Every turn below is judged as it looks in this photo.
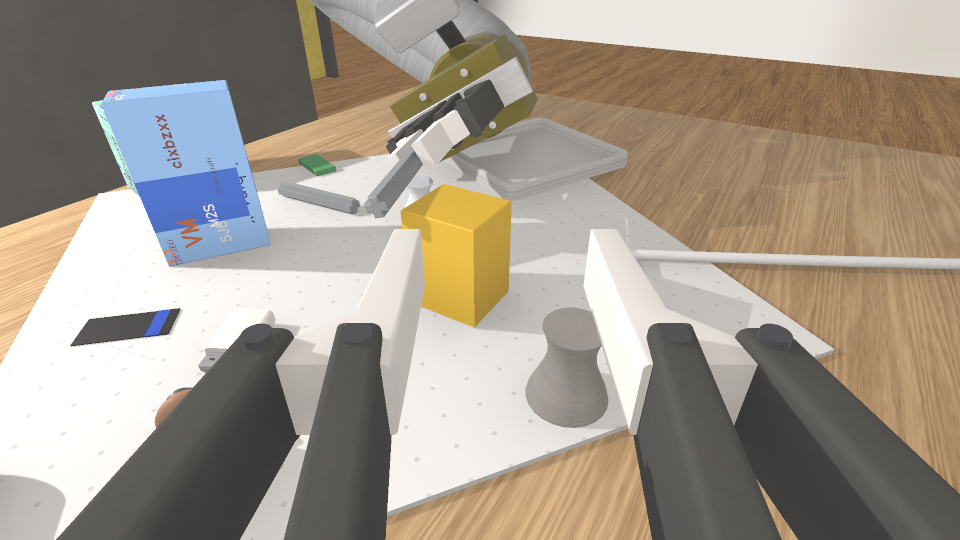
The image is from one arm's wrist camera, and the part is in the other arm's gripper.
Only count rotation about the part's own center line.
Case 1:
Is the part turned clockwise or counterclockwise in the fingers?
Clockwise
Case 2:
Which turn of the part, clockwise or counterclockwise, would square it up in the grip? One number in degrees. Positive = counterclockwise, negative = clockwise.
17.9
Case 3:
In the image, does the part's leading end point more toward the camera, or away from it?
Toward
